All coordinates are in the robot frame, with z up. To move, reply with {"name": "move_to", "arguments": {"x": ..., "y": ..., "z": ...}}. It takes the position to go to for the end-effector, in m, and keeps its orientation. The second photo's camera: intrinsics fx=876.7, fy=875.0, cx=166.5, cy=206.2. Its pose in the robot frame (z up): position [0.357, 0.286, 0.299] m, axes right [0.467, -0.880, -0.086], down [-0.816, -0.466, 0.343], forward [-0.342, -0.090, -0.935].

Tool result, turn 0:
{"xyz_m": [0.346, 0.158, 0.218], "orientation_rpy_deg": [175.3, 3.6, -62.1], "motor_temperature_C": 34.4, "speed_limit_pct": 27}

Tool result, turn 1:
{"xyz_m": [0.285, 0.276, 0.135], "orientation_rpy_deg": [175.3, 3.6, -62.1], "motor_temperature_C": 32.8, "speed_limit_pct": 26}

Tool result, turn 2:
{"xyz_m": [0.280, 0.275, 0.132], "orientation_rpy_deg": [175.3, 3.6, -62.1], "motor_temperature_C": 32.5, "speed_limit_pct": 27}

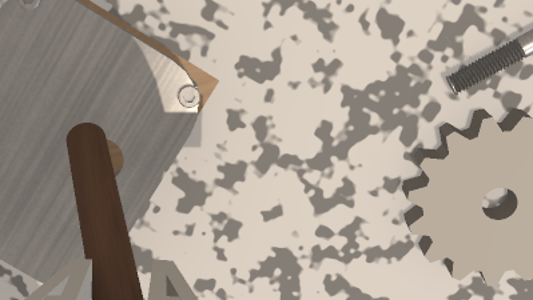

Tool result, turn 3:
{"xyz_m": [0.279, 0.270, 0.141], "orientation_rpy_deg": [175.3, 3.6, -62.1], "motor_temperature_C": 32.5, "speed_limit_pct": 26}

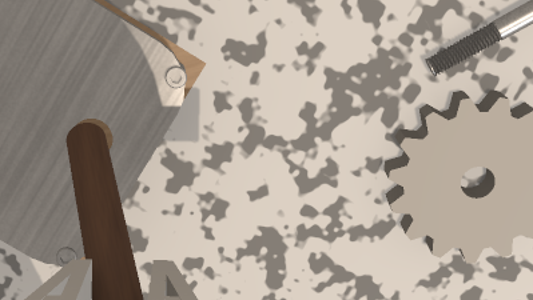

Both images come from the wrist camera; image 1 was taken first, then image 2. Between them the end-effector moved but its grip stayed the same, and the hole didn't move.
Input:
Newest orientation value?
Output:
[175.3, 3.6, -62.1]
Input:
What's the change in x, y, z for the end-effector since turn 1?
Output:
[-0.006, -0.006, 0.006]
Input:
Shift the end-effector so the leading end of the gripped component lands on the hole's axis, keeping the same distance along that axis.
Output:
{"name": "move_to", "arguments": {"x": 0.276, "y": 0.269, "z": 0.141}}
